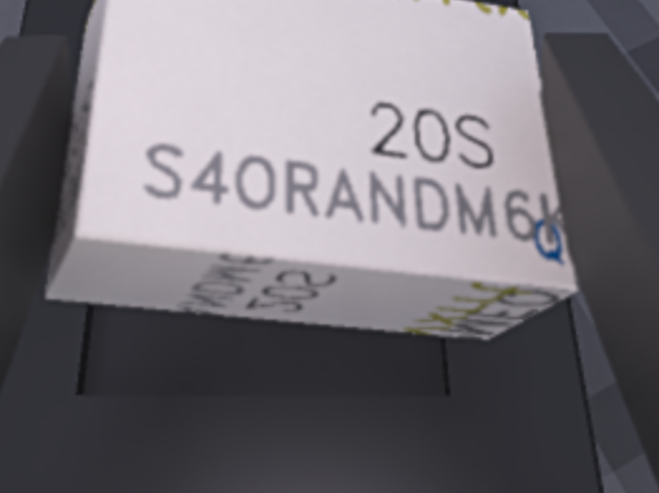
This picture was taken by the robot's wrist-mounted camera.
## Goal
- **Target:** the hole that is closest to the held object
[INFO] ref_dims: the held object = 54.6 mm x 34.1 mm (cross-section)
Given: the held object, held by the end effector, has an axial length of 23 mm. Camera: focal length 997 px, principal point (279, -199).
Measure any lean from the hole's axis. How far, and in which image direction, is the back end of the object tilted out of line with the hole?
19° to the right

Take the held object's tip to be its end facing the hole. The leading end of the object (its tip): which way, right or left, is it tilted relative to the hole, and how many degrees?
Left, 19°

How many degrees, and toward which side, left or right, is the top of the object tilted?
19 degrees, right

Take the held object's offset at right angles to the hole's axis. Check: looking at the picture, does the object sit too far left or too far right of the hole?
Too far right

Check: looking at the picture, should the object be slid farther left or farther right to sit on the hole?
Farther left

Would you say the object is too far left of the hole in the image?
No

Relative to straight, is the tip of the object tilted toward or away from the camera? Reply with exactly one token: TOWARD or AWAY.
AWAY

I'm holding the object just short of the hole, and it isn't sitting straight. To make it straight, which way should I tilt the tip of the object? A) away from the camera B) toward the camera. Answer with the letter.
B

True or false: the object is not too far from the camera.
True

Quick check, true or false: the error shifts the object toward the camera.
True

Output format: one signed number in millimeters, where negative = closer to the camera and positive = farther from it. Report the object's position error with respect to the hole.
-2.7
